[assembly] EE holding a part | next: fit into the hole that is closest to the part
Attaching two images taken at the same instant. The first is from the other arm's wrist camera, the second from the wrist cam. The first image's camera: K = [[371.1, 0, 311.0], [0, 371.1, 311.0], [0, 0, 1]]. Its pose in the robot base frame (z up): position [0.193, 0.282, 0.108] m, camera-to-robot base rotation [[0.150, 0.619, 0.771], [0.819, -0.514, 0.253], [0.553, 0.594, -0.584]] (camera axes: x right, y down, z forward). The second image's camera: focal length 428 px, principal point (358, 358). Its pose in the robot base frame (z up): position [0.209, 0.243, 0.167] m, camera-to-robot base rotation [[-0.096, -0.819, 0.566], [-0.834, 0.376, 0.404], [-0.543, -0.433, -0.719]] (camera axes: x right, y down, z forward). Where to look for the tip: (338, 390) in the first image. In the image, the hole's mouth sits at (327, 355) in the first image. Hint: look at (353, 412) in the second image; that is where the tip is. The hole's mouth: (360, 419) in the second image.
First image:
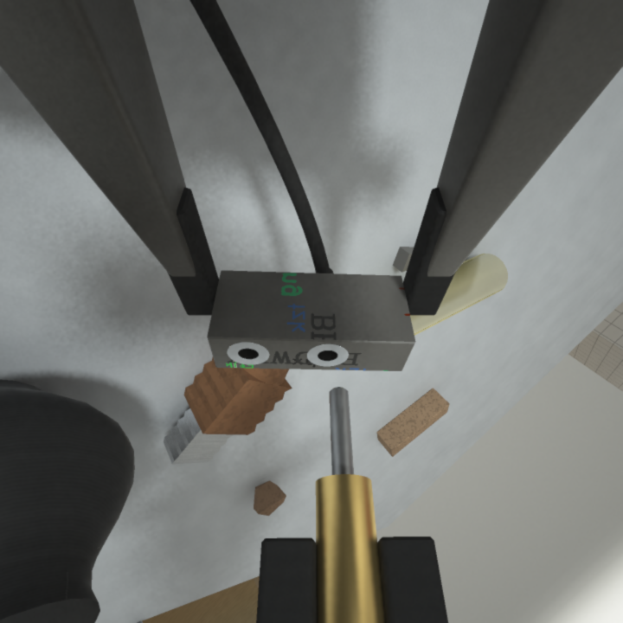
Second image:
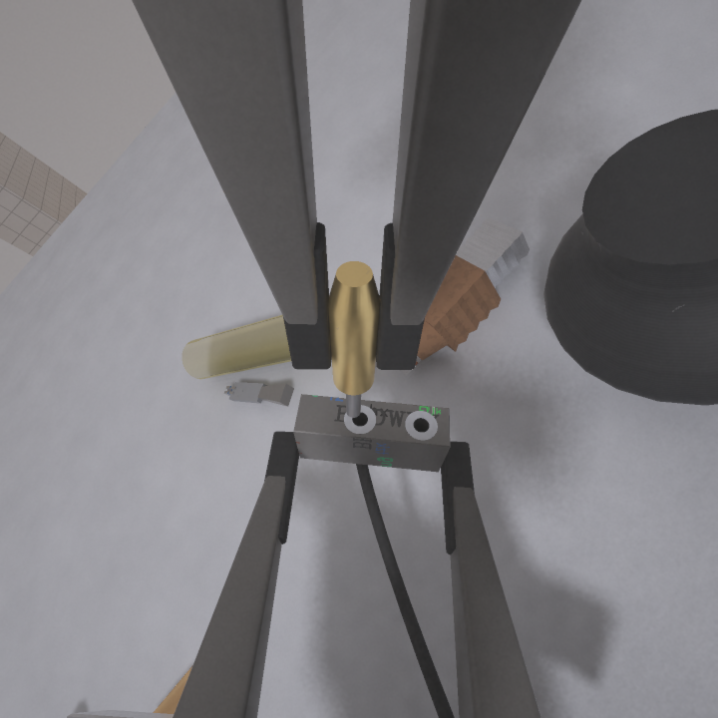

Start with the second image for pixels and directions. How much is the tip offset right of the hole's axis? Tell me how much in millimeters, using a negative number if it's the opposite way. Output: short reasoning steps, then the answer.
Tip at (353, 412), hole at (360, 419)
Gap along the axis ≈ 10.4 mm
Pushed straight in, it lands at (353, 428)
Its miss has a component of 6.6 px left
Scale that way ≈ 3.35 px/mm
Offset = 6.6 / 3.35 = 2.0 mm
So: -2.0
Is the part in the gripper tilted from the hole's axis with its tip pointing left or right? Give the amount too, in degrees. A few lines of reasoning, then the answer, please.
Tip at (353, 412)
50 mm back along its center line: (354, 282)
If it were straight, that would be at (354, 282)
The difference has a component of 0.0 px left
At about 5.55 px/mm, that's 0.0 / 5.55 = 0.0 mm
Its rear end leans asin(0.0 / 50) = 0° that way
So: 0°
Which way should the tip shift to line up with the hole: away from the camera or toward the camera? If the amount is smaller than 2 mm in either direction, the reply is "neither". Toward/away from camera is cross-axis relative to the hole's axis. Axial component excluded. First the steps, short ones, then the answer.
The second image: tip at (353, 412), hole at (360, 419)
The first image: tip at (338, 390), hole at (327, 355)
Let g be the gap along the axis, d the offset away from the second image's camera, and s the offset to the right in the second image
s ≈ -2.0 mm
In the second image it looks 1.9 mm out along the axis: 0.45 g + 0.89 d + 0.02 s = 1.9
In the first image it looks 7.2 mm out along the axis: 0.85 g + 0.53 d - 0.01 s = 7.2
Solving: g = 10.4 mm, d = -3.1 mm
So: away
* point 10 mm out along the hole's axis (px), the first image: (329, 395)
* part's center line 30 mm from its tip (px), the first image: (347, 563)
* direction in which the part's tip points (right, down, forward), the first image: [0.00, -0.78, 0.63]
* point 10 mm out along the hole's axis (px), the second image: (360, 403)
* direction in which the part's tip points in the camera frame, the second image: [-0.01, 0.57, 0.82]
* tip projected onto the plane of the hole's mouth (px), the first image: (336, 348)
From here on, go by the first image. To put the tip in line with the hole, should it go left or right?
left
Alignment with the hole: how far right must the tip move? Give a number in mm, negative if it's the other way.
-2.0
